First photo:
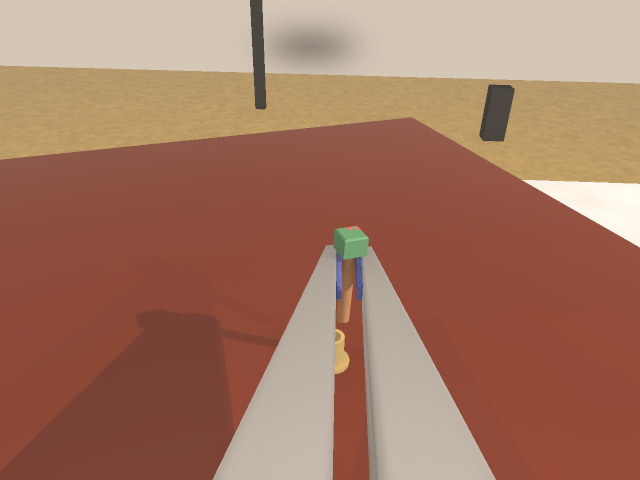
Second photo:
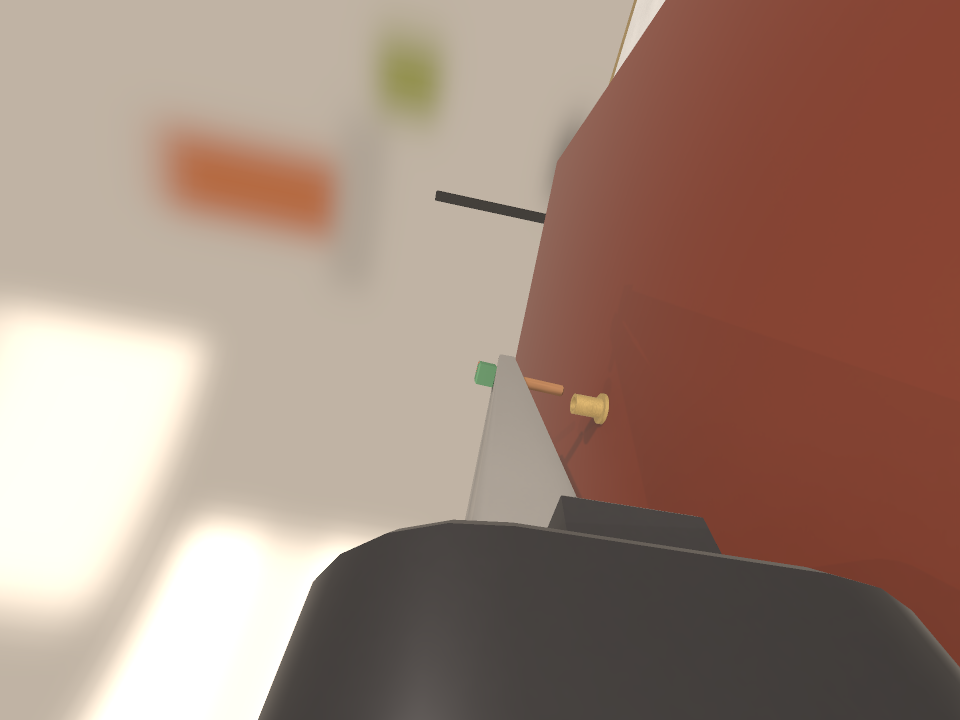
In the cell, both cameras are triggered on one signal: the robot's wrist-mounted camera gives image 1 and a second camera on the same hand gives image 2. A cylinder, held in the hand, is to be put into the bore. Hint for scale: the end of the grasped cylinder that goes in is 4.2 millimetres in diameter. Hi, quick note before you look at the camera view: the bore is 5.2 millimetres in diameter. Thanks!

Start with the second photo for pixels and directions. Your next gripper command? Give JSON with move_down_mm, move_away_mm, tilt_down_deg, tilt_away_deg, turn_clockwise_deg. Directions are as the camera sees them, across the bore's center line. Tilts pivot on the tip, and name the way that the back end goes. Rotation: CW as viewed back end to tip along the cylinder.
{"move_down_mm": 3.9, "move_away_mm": -0.6, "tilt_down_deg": 2, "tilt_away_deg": 1, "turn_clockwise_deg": 0}
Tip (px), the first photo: (342, 319)
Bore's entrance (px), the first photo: (333, 336)
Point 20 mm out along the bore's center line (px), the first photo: (335, 287)
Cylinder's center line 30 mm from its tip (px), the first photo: (350, 242)
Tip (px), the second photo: (562, 391)
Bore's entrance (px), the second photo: (573, 403)
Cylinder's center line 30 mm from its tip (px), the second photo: (485, 373)
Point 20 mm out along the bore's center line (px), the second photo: (522, 394)
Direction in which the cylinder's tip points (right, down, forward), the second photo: [0.97, 0.22, 0.09]
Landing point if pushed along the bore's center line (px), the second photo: (574, 393)
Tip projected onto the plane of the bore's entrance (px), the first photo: (341, 331)
